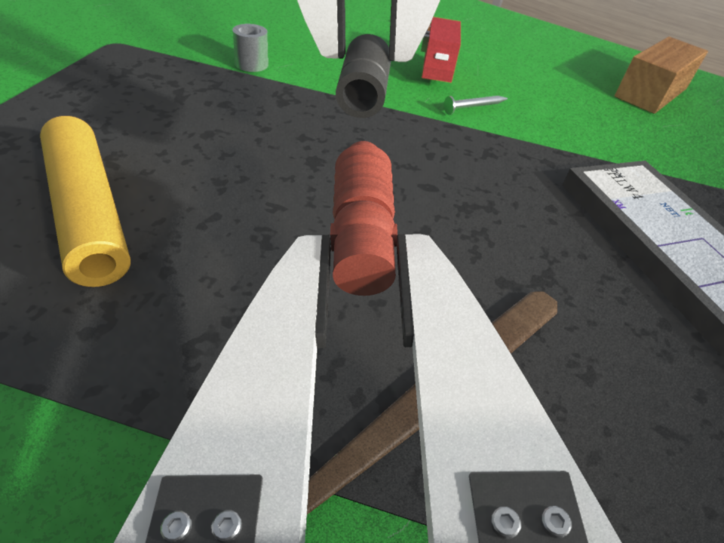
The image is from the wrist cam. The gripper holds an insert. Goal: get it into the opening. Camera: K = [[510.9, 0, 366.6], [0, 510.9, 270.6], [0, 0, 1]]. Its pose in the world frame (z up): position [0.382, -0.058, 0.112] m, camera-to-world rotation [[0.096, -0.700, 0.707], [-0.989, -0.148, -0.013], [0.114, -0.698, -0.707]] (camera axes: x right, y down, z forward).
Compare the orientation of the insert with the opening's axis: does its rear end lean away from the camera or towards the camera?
Towards

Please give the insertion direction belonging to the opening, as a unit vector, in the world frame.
[1.00, 0.00, 0.06]

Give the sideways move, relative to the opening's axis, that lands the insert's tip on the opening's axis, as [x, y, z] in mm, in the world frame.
[-0.4, 4.1, 5.9]

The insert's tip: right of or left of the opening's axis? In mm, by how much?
4.6 mm right

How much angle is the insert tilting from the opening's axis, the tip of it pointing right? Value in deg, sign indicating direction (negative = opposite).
-6

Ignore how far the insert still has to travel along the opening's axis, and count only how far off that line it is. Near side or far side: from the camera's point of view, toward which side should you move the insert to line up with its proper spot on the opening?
Near side

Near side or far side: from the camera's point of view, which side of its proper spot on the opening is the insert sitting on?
Far side

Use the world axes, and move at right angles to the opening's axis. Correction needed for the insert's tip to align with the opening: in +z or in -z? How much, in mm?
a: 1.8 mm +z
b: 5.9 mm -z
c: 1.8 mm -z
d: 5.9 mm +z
d
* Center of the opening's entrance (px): (360, 95)
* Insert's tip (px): (363, 154)
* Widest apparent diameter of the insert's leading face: 32 px
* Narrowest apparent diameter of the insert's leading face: 27 px
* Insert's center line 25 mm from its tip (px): (363, 207)
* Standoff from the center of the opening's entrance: 23.8 mm
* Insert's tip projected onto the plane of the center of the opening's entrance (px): (370, 113)
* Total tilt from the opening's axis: 7°
